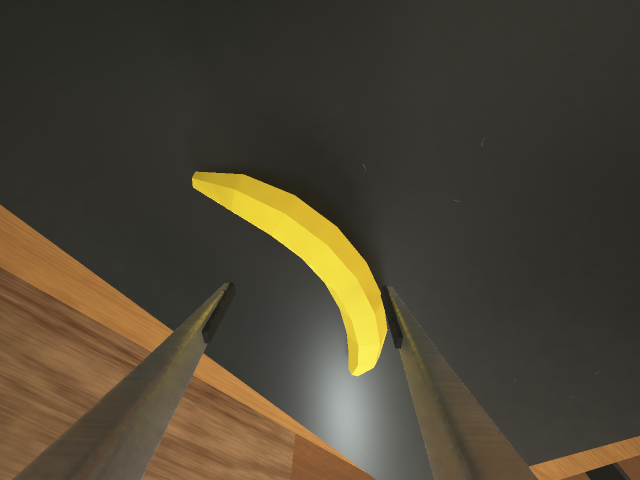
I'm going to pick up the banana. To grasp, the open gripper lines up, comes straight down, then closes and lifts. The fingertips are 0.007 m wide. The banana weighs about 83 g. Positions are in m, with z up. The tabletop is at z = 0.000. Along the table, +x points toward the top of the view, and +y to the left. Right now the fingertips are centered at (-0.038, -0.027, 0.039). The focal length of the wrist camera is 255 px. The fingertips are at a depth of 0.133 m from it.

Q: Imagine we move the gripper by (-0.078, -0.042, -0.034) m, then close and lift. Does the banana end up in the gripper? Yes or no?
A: Yes
